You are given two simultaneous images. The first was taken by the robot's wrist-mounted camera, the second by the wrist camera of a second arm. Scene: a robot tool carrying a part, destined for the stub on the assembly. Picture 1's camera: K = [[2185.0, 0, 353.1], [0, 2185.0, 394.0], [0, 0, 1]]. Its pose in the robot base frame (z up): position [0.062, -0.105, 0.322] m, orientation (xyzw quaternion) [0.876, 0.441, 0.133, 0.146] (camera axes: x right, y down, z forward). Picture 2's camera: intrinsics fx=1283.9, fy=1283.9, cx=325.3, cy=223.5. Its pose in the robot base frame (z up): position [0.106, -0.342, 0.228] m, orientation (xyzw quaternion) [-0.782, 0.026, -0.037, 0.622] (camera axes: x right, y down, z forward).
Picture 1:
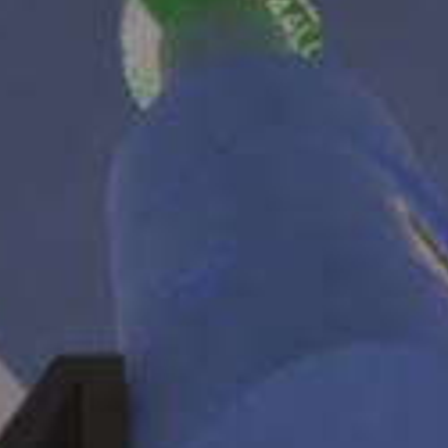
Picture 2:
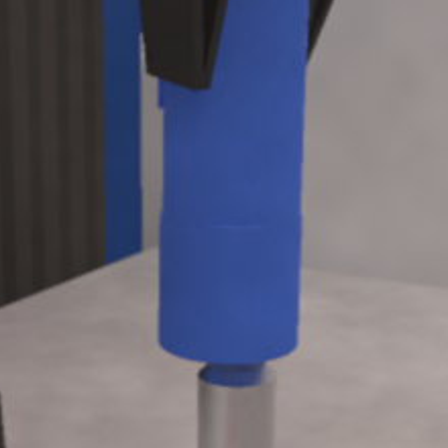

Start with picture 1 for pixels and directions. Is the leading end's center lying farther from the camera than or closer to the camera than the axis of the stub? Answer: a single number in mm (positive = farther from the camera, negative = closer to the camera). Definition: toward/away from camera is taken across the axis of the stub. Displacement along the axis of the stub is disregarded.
-2.0
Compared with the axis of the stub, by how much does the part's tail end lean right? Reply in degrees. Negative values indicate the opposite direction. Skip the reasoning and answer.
1.2
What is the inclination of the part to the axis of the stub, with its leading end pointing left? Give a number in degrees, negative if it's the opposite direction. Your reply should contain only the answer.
1.2
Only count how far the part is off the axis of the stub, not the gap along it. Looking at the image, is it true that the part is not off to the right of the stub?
No
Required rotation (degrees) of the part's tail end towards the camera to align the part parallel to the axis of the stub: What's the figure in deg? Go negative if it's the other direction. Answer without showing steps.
0.3
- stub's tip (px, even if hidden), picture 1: [258, 217]
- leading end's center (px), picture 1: [263, 204]
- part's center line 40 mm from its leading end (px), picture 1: [320, 393]
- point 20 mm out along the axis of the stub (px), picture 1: [276, 300]
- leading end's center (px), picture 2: [228, 343]
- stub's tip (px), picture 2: [237, 363]
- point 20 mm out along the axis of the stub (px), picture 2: [238, 252]
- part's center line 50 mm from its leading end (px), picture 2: [235, 56]
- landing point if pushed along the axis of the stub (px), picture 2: [228, 360]
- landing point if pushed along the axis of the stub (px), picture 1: [261, 192]
